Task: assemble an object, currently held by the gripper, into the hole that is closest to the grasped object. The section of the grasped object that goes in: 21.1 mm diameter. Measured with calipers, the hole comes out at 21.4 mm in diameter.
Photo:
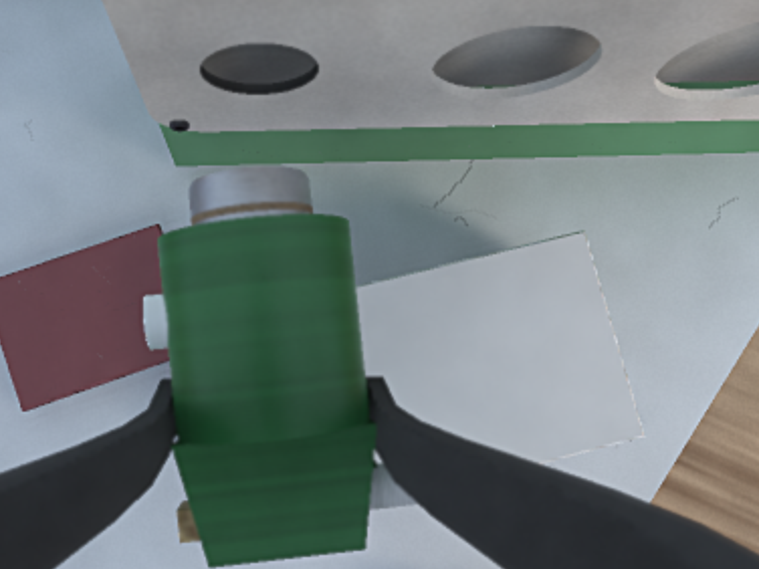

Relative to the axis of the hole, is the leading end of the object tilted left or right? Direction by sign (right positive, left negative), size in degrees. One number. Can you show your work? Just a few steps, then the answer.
Leading end at (248,180)
50 mm back along its center line: (278,467)
If it were straight, that would be at (257,471)
The difference has a component of 21.0 px right
At about 5.89 px/mm, that's 21.0 / 5.89 = 3.6 mm
Its tail end leans asin(3.6 / 50) = 4° that way, so its leading end points left
Answer: -4
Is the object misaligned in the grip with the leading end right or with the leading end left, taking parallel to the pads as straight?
left
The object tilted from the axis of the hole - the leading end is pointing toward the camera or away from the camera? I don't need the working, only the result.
toward
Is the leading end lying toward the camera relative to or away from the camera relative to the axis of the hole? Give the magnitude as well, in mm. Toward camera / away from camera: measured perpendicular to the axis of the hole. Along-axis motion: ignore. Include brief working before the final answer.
Leading end at (248,180), hole at (259,70)
Gap along the axis ≈ 20.7 mm
Pushed straight in, it lands at (245,66)
Its miss has a component of 4.8 px toward the camera
Scale that way ≈ 2.44 px/mm
Offset = 4.8 / 2.44 = 2.0 mm
Answer: toward, 2.0 mm
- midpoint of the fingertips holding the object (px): (272,395)
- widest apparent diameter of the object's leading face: 115 px
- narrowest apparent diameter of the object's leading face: 24 px
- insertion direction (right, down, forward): [-0.04, -0.99, 0.10]
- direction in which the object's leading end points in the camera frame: [-0.10, -0.99, 0.02]
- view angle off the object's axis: 78 degrees
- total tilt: 6 degrees
